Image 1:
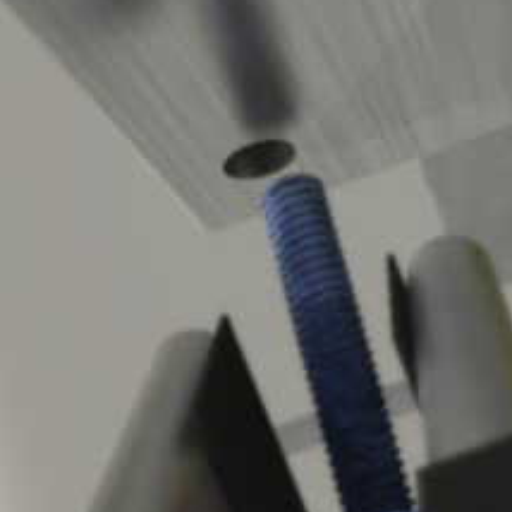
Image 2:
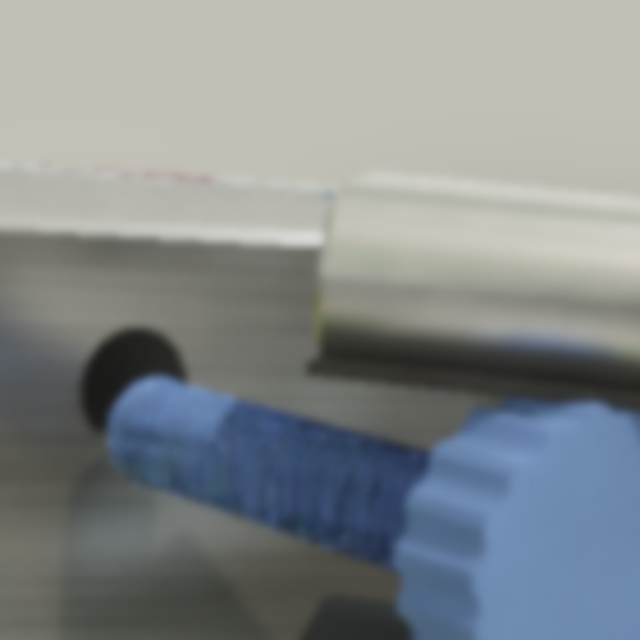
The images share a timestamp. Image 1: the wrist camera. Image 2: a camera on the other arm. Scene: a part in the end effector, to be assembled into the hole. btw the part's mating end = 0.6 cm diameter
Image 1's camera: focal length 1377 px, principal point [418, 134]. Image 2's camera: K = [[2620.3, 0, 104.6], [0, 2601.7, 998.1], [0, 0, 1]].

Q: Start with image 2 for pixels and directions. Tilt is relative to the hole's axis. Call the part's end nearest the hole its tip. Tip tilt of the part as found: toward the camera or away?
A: As found, the tip is tilted 4° toward the camera.

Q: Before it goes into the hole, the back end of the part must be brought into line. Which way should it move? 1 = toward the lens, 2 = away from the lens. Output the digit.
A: 1

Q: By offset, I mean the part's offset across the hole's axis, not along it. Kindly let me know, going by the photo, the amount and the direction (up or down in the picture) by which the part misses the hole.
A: Down, 1.9 mm

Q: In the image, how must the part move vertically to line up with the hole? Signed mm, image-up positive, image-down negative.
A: +1.9 mm

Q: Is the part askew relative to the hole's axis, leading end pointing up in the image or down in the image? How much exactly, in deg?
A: 1° down
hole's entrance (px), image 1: [259, 159]
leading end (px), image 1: [291, 190]
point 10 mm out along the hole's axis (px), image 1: [287, 258]
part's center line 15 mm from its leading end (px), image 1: [332, 340]
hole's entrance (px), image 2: [134, 388]
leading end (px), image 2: [151, 431]
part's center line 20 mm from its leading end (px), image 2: [362, 495]
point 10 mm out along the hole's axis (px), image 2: [220, 416]
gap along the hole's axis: 3.6 mm
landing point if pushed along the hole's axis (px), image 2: [121, 420]
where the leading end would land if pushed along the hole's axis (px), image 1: [280, 155]

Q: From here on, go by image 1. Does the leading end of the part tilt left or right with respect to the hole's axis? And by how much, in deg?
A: 1° right
